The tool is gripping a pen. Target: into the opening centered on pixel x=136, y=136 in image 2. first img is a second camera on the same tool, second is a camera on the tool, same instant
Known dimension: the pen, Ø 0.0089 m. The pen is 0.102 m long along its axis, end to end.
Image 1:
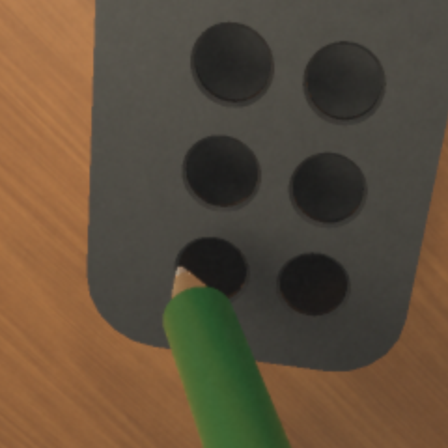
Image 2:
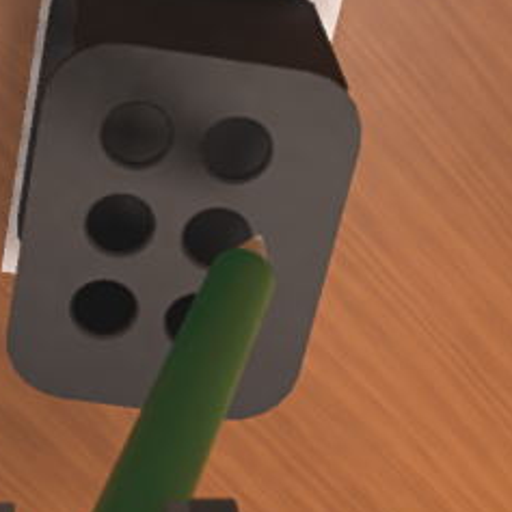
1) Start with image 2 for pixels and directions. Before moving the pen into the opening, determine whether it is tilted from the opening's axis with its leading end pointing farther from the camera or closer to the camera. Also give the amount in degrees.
farther, 5°
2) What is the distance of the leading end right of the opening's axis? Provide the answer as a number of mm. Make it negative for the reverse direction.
15.1
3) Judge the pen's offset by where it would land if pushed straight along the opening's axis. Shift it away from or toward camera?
Toward
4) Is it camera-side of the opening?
No.
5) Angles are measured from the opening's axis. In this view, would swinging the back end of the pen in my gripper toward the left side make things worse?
Yes
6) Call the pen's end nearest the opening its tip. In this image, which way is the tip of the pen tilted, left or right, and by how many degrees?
Right, 15 degrees
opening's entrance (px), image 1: (313, 287)
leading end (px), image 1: (180, 269)
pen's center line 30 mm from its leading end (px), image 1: (225, 389)
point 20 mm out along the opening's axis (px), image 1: (308, 355)
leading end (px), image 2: (259, 237)
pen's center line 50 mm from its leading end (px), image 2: (180, 420)
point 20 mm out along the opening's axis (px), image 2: (141, 195)
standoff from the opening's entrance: 14.0 mm
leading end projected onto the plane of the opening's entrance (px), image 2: (250, 194)
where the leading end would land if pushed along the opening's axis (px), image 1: (191, 225)
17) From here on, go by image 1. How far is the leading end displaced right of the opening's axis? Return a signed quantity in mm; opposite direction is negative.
-18.4
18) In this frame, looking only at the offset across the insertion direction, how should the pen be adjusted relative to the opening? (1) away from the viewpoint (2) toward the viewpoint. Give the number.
1
